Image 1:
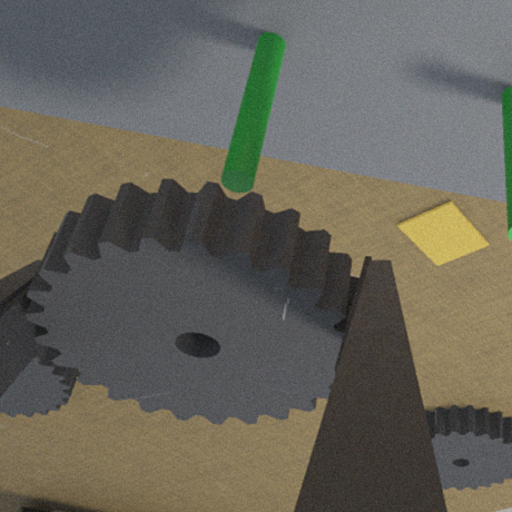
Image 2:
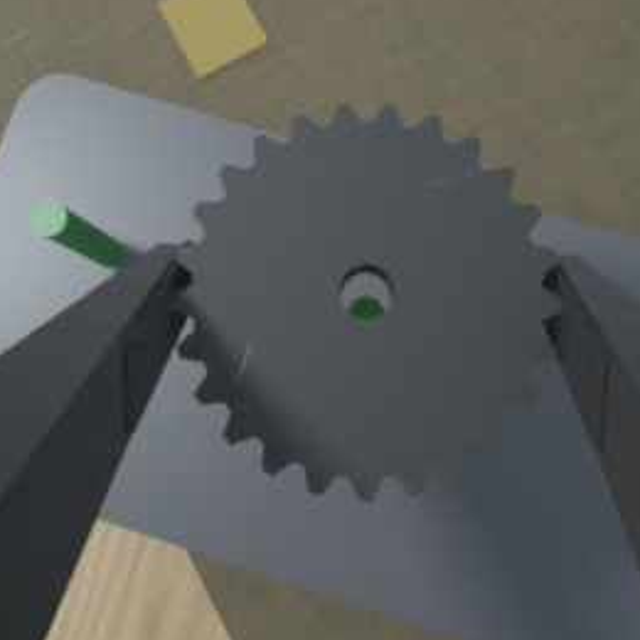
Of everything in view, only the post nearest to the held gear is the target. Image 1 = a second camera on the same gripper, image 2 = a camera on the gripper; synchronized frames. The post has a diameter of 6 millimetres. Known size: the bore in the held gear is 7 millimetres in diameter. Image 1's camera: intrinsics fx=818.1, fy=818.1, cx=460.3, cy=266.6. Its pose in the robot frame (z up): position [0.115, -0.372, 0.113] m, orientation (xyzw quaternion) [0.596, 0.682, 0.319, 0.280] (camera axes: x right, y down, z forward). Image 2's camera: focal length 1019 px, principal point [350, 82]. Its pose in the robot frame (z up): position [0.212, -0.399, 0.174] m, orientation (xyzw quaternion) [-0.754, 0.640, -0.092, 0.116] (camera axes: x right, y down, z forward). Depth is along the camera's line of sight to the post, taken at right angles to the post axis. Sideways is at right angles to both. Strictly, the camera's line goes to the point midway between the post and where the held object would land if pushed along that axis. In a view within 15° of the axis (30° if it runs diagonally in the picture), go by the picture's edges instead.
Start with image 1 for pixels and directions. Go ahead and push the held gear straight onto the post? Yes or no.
Yes. It's lined up and straight, so guide it straight on.
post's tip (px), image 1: [237, 181]
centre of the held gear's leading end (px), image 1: [212, 288]
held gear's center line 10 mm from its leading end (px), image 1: [199, 338]
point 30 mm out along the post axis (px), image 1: [204, 313]
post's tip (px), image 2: [366, 315]
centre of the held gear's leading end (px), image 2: [365, 299]
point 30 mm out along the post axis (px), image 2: [367, 298]
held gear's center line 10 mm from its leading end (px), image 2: [366, 292]
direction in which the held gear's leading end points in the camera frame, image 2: [0.01, 0.29, 0.96]
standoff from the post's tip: 25 mm
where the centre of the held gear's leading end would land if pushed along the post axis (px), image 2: [365, 312]
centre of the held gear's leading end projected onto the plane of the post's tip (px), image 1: [238, 183]
